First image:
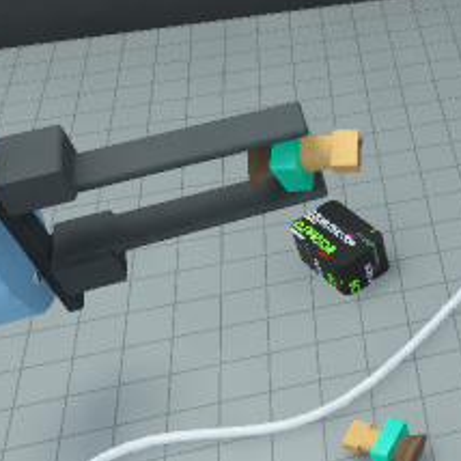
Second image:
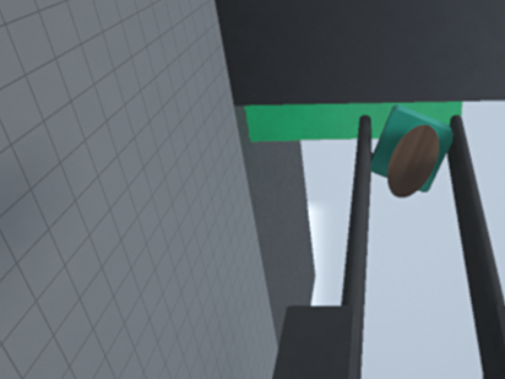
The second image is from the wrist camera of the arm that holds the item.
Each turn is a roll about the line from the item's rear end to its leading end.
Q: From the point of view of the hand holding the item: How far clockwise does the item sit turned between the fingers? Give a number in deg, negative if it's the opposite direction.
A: 23
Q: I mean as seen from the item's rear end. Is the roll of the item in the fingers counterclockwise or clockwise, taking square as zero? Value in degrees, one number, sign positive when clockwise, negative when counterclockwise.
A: 23
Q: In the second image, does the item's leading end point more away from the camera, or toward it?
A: away
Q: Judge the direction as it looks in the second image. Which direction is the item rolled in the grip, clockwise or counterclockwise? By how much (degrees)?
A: clockwise, 23°
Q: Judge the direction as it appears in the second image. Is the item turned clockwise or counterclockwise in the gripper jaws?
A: clockwise
